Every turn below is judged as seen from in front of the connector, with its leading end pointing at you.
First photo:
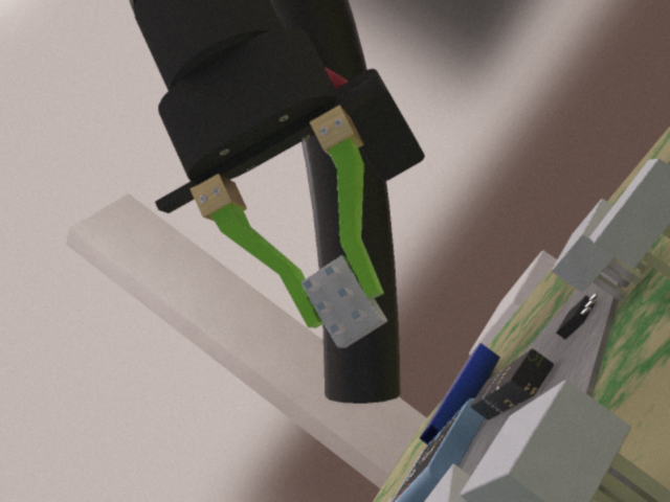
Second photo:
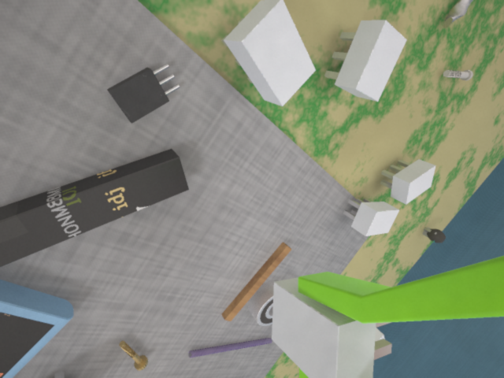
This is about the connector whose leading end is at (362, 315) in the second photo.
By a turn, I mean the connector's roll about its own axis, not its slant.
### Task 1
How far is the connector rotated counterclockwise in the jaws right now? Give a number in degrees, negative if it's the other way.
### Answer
5

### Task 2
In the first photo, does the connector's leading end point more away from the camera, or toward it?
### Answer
toward

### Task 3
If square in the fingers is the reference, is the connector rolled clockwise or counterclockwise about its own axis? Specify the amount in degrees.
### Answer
5° counterclockwise

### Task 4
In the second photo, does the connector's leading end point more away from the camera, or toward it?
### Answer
away
